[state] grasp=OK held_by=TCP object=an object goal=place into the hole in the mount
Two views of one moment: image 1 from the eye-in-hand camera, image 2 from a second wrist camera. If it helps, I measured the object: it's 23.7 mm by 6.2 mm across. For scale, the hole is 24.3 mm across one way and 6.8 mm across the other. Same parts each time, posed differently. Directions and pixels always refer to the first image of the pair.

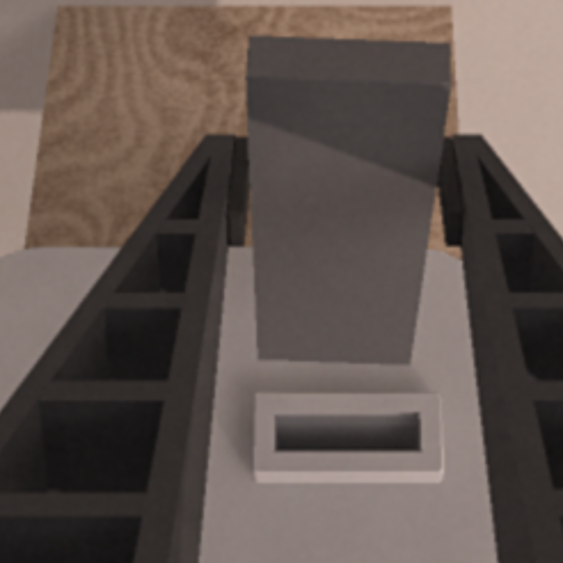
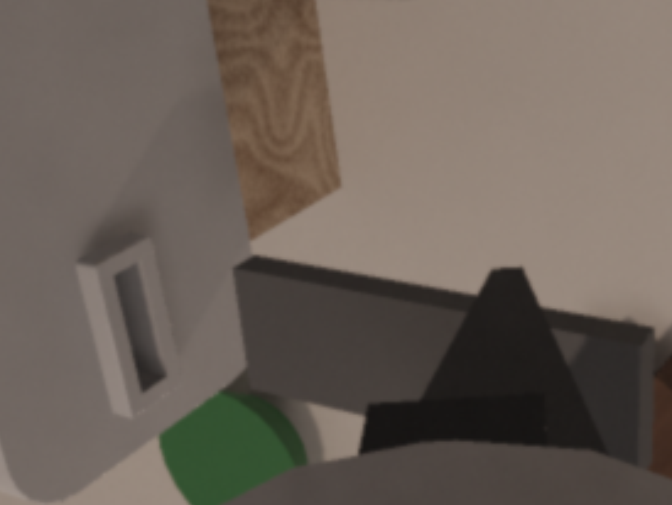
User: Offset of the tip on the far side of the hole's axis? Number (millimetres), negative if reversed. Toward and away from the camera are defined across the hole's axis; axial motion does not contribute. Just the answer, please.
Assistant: 6

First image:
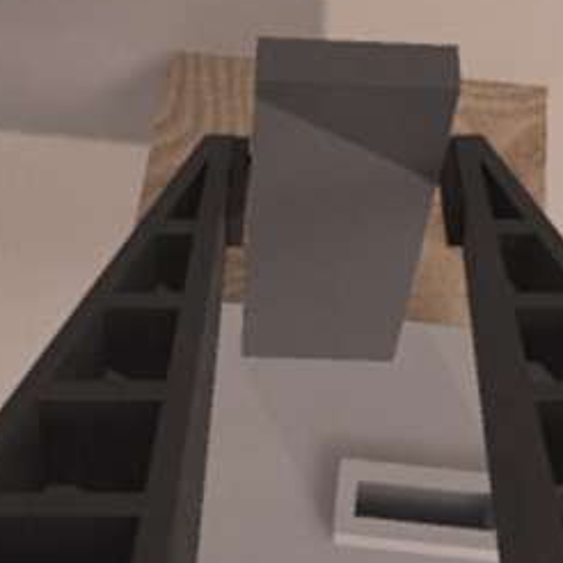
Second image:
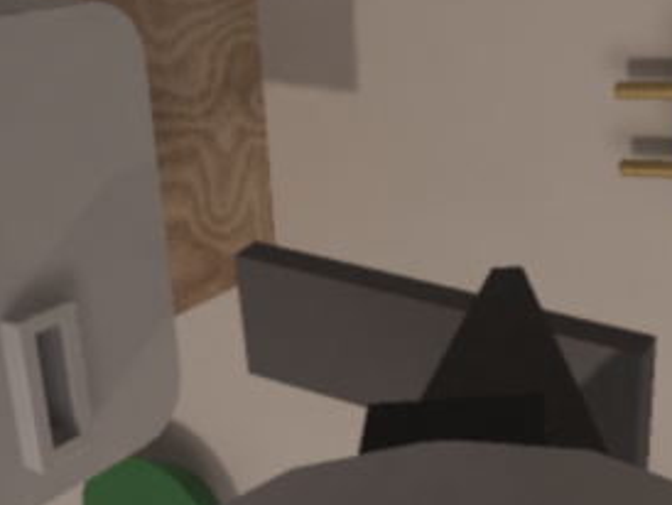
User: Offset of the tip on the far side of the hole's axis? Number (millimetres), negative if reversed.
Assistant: 9

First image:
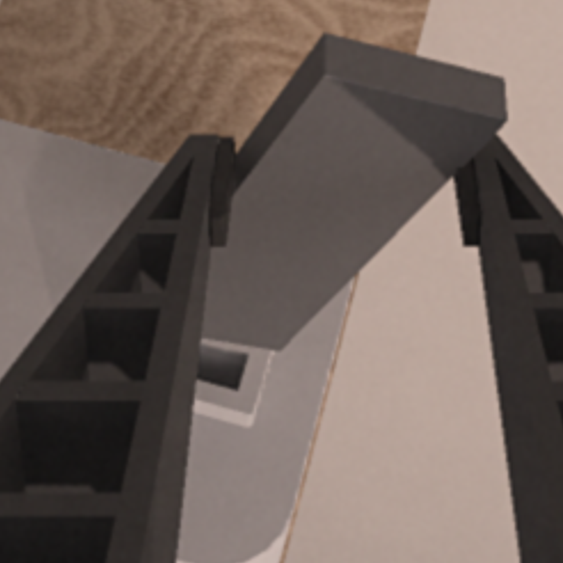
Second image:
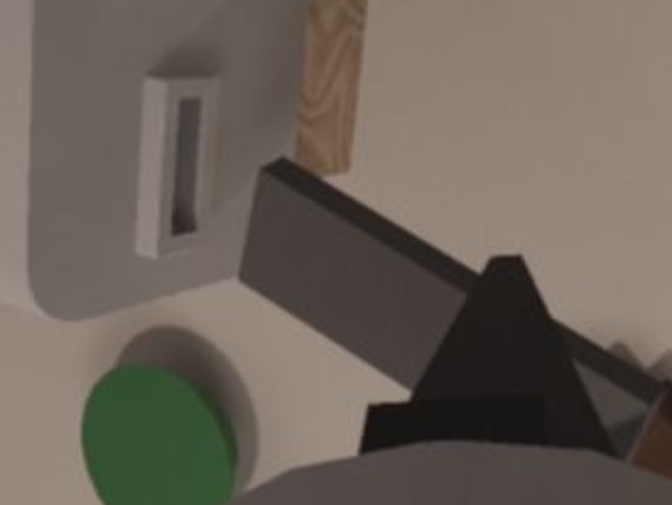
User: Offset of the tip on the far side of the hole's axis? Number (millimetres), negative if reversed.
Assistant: -1

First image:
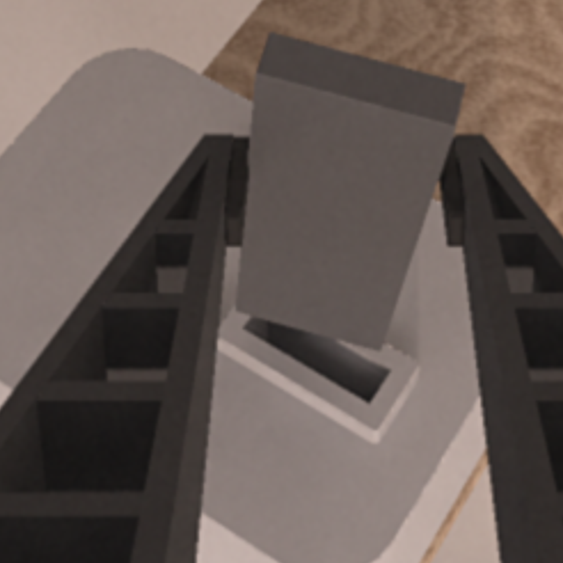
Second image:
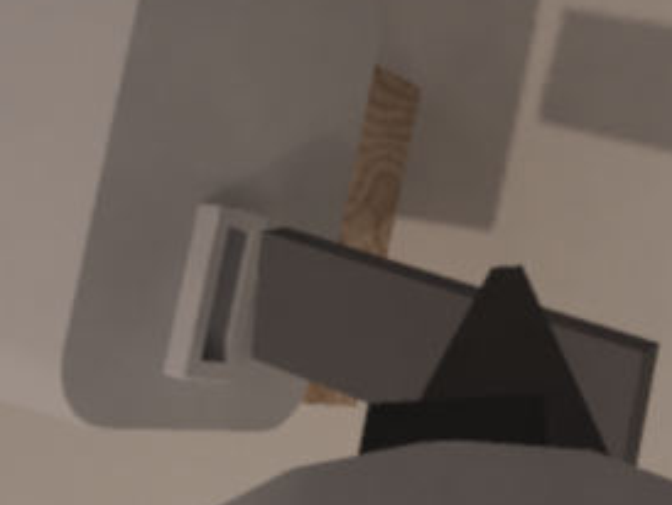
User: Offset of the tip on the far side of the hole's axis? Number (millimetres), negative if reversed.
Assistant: 3
